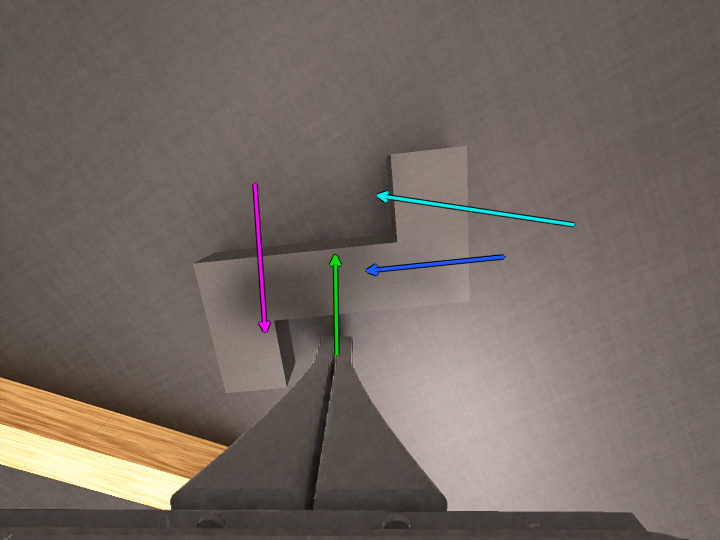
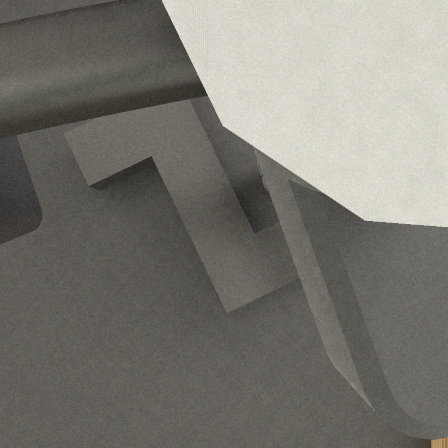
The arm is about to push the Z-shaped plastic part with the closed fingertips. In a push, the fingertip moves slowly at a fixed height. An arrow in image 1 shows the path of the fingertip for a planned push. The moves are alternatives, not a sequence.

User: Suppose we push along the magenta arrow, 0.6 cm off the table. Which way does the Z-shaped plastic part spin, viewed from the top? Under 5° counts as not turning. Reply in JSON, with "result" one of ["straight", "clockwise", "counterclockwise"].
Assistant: {"result": "counterclockwise"}

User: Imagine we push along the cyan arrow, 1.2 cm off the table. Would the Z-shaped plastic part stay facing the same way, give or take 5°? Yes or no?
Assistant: No
